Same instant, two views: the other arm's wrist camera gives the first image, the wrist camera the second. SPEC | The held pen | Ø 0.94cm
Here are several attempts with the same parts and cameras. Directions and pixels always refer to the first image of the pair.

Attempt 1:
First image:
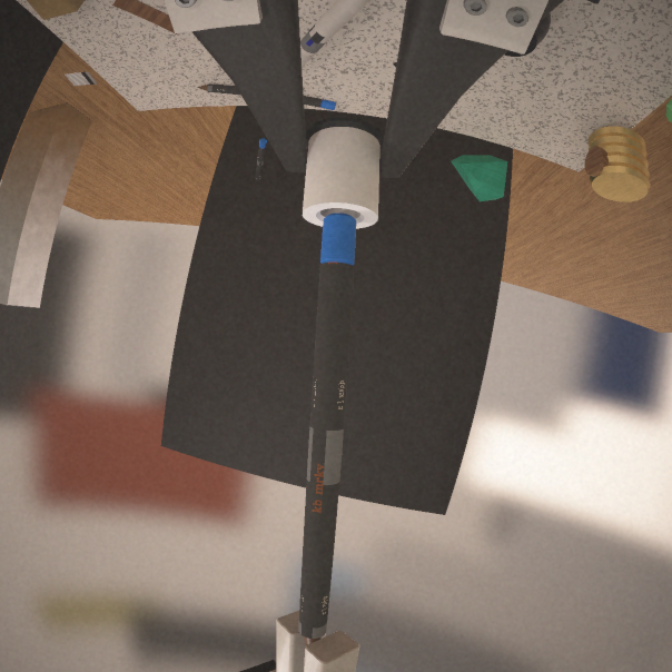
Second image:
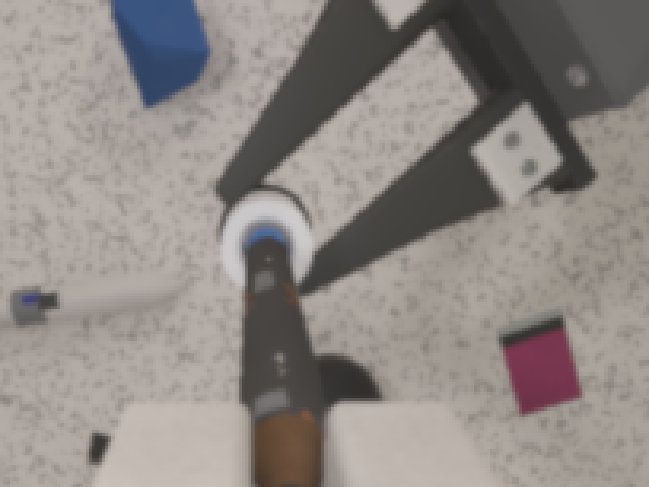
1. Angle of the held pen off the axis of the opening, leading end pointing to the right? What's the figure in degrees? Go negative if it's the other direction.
0
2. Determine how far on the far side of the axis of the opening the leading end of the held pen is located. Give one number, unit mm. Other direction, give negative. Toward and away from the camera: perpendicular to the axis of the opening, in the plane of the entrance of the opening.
0.0
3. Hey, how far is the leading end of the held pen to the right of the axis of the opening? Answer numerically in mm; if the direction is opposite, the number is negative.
0.0
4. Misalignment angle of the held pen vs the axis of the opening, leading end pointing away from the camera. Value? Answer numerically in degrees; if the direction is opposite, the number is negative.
0
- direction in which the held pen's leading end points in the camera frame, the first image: [0.06, -1.00, -0.02]

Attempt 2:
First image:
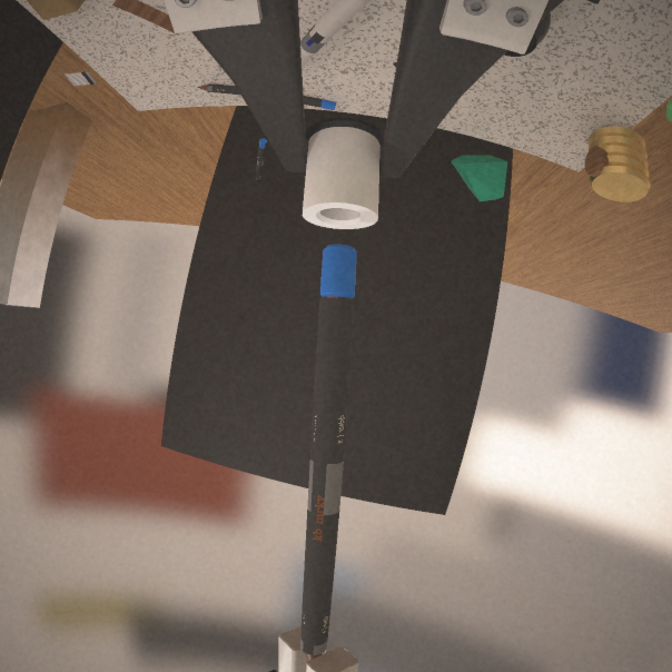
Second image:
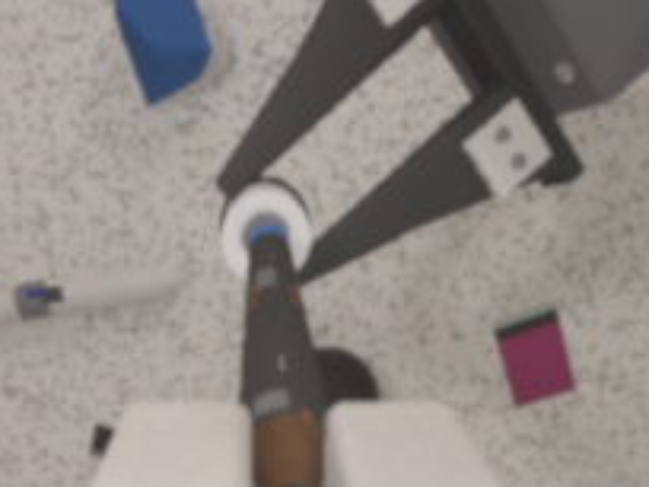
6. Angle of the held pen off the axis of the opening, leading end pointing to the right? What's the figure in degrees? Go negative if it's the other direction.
0
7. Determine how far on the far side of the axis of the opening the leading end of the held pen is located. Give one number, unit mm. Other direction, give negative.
-0.4
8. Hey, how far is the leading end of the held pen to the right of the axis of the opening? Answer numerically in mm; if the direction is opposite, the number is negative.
0.5
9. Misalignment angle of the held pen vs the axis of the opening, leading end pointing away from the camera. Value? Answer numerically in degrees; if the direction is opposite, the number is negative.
0
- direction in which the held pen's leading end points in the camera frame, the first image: [0.06, -1.00, -0.03]

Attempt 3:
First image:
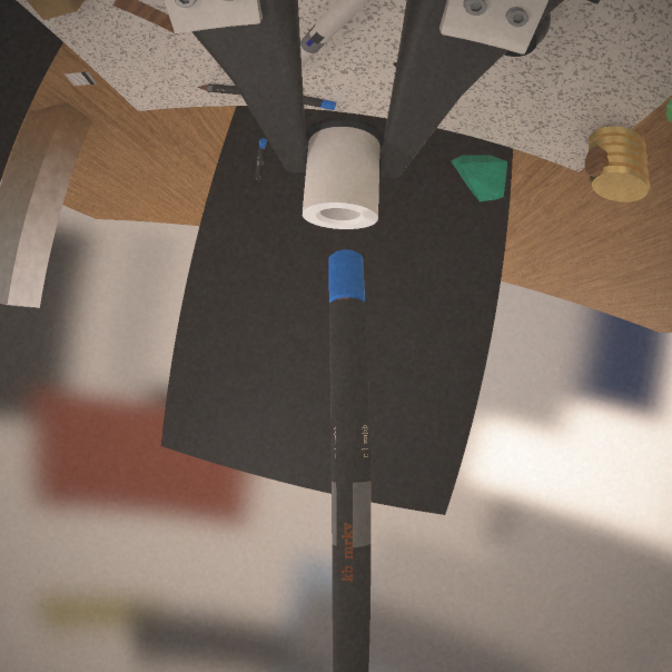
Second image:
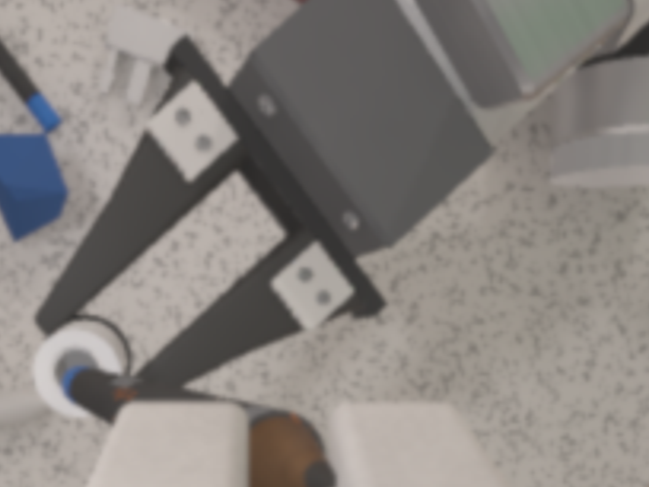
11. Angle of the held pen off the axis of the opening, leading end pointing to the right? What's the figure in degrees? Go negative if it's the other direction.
-5
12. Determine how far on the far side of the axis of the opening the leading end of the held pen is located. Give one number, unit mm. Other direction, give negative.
-1.1
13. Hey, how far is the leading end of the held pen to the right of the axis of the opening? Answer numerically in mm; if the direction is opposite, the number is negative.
2.2
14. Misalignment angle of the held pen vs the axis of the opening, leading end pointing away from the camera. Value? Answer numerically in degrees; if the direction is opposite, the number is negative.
15
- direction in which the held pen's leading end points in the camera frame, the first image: [-0.01, -0.97, 0.24]
